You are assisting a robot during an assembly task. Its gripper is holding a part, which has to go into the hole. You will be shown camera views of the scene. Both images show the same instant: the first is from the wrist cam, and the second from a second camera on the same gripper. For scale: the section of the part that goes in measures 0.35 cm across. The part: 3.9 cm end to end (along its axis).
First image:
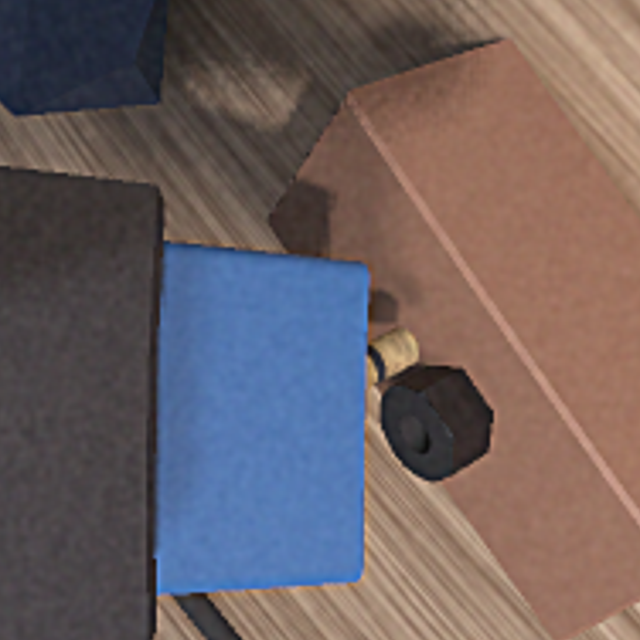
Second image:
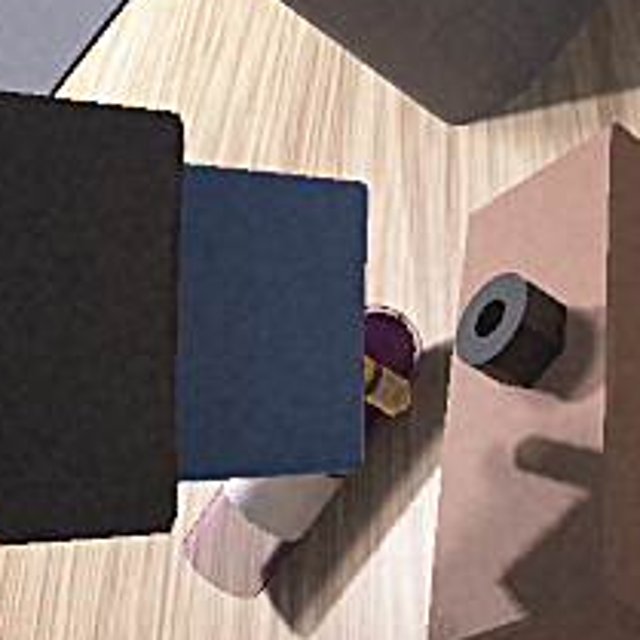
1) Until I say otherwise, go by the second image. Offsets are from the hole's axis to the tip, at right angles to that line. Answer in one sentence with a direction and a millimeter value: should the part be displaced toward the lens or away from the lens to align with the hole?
It should be displaced 3.7 mm toward the lens.
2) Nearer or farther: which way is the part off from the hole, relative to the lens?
Farther
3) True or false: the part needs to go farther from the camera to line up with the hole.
False
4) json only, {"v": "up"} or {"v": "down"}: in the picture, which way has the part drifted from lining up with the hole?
{"v": "down"}
